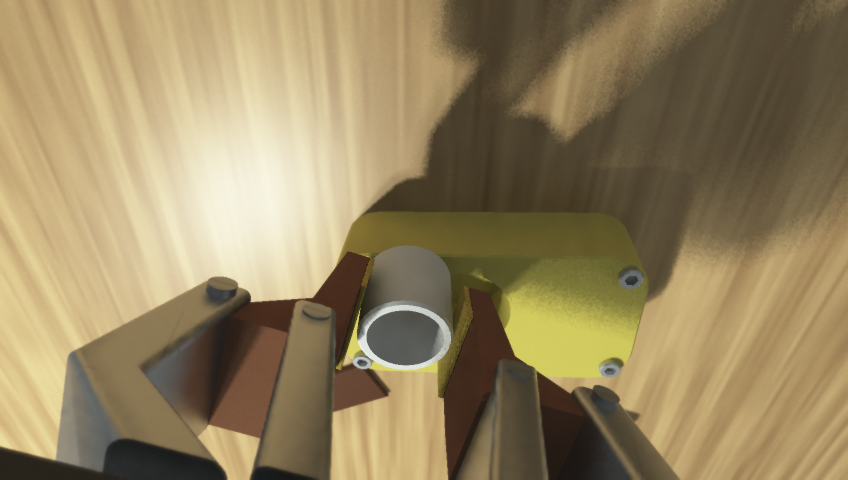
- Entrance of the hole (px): (461, 311)

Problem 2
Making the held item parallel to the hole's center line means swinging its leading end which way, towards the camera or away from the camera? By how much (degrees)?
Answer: Away, 1°

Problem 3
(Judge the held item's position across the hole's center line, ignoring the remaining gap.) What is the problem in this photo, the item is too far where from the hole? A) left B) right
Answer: A

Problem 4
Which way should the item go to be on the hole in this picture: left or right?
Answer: right
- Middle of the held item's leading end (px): (408, 280)
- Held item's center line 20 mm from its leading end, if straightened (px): (398, 336)
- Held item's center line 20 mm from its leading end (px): (405, 338)

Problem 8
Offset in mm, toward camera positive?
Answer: 11 mm
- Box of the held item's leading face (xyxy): [365, 245, 450, 311]

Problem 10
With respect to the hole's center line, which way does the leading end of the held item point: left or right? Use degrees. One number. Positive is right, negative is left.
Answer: -5

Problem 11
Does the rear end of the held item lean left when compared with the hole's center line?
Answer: No
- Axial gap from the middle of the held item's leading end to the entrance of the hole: 2 mm
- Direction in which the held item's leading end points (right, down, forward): [0.00, -0.58, 0.82]
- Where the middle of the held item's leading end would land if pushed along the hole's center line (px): (409, 274)
